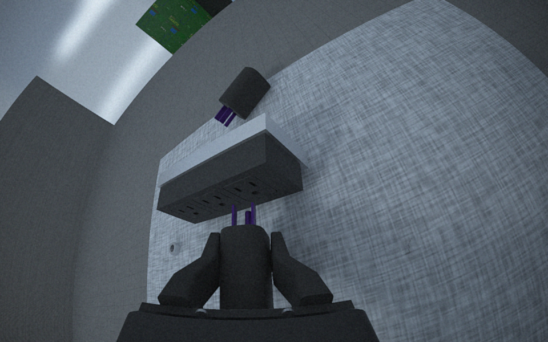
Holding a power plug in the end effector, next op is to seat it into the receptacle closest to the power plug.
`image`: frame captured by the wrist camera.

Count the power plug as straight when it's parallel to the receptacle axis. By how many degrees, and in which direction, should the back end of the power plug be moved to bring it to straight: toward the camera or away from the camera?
3°, away from the camera
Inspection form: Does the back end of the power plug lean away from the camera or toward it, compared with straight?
The back end leans 3° toward the camera.
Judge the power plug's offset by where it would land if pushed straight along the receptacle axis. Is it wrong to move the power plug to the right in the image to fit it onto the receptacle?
No
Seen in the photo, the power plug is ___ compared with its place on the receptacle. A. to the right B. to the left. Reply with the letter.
B
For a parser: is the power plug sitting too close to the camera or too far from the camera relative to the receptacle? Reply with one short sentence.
It is too far from the camera.
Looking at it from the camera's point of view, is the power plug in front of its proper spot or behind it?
behind
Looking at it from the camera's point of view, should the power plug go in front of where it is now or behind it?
front
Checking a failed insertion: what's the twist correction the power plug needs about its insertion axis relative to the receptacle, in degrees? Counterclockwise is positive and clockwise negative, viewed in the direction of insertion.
24°
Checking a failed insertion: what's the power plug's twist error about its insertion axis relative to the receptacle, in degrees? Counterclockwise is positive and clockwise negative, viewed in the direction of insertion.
-24°
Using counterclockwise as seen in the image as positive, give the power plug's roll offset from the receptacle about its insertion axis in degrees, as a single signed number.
-24
